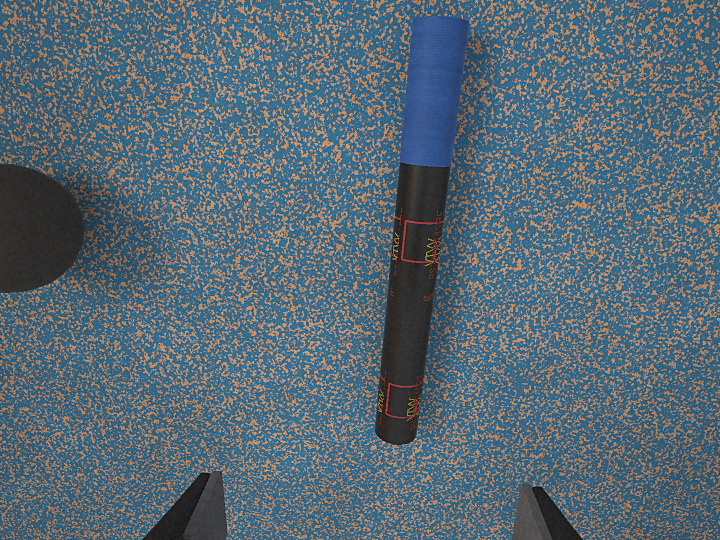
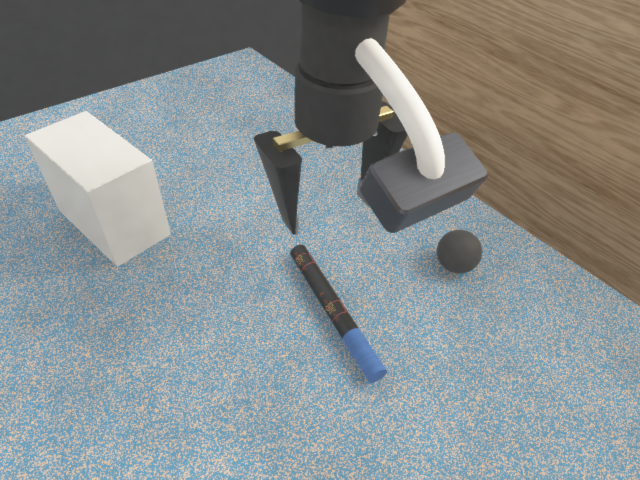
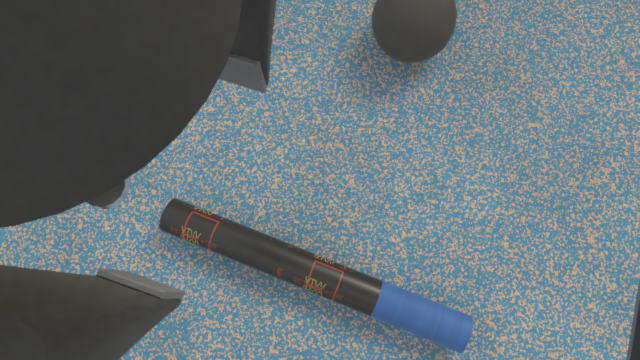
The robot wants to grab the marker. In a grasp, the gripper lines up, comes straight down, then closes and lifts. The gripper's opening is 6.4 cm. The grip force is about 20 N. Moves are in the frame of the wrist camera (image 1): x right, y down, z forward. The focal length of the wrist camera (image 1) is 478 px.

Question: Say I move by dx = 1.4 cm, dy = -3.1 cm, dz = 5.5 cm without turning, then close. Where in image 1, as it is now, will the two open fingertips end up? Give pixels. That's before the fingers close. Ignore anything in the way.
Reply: (314, 331) and (504, 337)

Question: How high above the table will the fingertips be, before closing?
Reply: 1.5 cm

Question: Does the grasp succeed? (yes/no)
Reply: no
